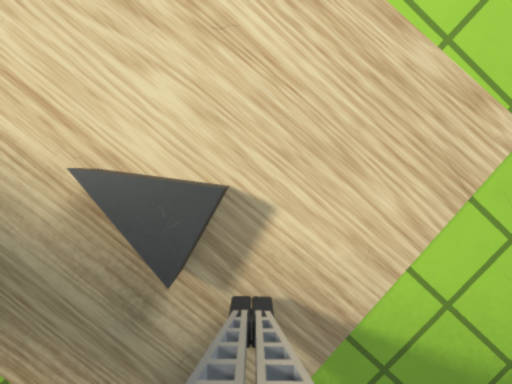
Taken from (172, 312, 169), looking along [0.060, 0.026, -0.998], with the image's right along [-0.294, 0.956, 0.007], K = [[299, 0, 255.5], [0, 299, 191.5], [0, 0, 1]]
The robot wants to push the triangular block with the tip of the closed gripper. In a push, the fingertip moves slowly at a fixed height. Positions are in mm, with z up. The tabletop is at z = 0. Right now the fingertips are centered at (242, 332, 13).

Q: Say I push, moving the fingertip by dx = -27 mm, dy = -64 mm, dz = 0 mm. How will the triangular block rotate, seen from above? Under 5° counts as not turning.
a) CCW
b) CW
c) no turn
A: b
